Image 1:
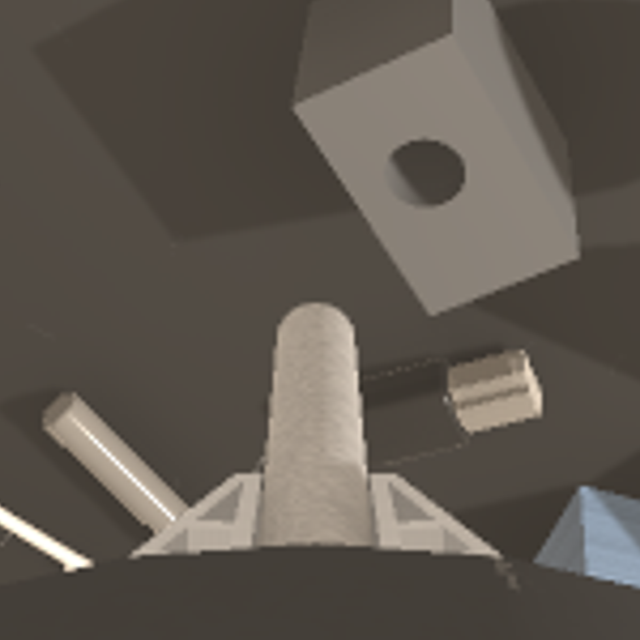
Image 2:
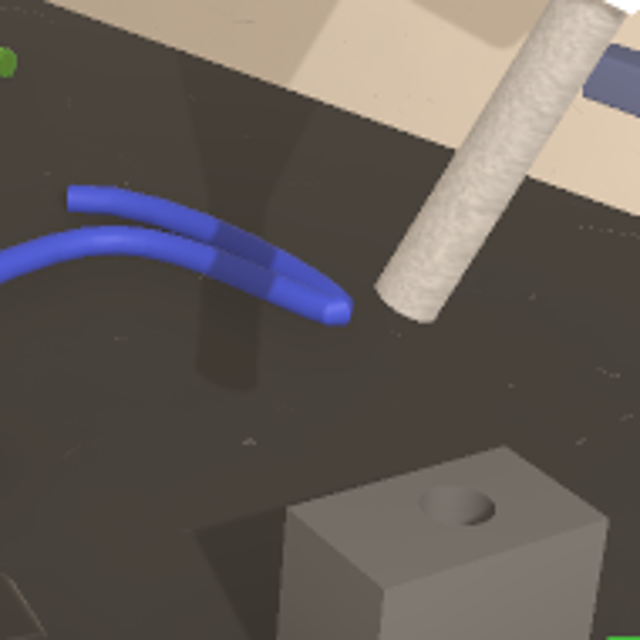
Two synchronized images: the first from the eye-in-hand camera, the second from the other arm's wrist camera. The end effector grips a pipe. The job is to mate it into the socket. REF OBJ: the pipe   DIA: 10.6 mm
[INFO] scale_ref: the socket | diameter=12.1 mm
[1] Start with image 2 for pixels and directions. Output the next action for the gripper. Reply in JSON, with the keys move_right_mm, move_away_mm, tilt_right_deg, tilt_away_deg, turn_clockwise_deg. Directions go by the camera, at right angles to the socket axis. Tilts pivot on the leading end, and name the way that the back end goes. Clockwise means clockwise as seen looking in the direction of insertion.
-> {"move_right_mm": 11.6, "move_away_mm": -12.2, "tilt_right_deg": -24, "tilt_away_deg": 0, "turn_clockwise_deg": 0}
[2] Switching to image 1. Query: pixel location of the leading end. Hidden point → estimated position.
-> (315, 340)
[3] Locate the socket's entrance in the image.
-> (425, 173)
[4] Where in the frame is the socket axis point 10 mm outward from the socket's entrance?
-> (424, 212)
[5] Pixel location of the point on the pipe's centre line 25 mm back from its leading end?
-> (315, 399)
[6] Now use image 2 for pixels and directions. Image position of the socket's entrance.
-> (457, 505)
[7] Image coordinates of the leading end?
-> (405, 300)
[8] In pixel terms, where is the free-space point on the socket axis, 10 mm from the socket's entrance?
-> (464, 449)
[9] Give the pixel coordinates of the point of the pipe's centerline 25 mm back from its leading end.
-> (487, 170)
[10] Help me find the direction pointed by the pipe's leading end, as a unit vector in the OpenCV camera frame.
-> [-0.47, 0.76, 0.45]
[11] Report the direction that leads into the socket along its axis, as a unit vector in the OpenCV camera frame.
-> [-0.07, 0.89, 0.46]
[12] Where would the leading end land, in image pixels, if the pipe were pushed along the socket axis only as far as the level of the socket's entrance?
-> (389, 459)
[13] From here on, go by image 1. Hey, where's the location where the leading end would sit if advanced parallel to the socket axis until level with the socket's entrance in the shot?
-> (330, 220)
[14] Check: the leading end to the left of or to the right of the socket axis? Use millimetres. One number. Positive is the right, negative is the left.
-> -14
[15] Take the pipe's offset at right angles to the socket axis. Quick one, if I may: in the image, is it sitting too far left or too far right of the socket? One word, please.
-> left
